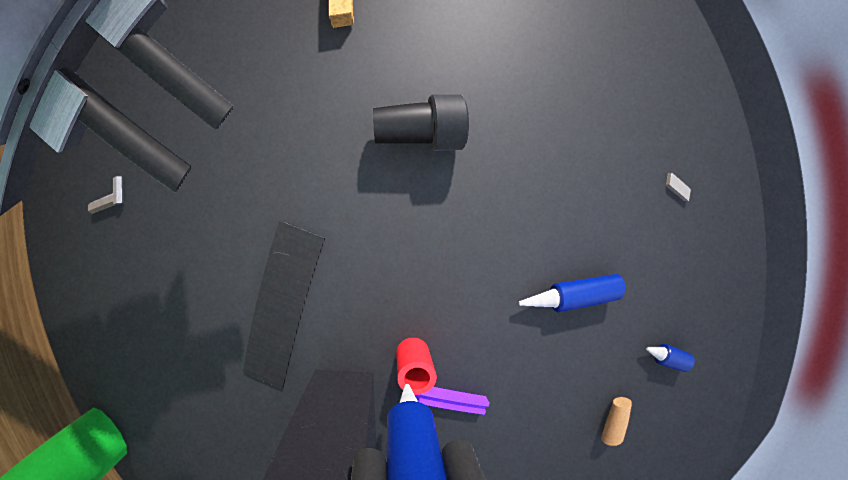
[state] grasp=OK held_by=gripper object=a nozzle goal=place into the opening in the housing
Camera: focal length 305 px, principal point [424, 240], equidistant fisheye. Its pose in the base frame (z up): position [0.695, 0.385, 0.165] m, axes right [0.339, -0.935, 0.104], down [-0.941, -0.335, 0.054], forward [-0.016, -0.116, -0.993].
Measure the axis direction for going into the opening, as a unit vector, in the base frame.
[0.00, 0.00, -1.00]
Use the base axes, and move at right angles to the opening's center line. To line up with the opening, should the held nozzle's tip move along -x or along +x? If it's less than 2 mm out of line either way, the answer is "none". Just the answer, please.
none
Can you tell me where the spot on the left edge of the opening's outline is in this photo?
[404, 380]
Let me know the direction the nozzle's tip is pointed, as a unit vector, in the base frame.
[0.03, 0.00, -1.00]
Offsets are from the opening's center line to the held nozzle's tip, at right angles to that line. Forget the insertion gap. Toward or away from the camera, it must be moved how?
Away from the camera
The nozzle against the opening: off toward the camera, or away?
toward the camera
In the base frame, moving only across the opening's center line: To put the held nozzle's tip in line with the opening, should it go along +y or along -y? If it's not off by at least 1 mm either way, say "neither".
-y
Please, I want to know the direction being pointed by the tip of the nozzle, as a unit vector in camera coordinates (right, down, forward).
[-0.10, -0.08, 0.99]
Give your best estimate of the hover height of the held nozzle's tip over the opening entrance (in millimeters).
10 mm
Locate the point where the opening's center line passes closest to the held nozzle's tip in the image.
[419, 389]
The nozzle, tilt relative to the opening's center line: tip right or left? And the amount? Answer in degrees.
right, 1°
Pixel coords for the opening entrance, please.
[417, 378]
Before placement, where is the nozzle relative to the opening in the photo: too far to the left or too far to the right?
It's too far to the left.
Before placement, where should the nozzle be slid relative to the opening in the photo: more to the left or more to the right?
It should be slid more to the right.
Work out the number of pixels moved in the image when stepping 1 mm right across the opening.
2.1
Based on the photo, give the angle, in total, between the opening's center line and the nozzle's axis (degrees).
2°
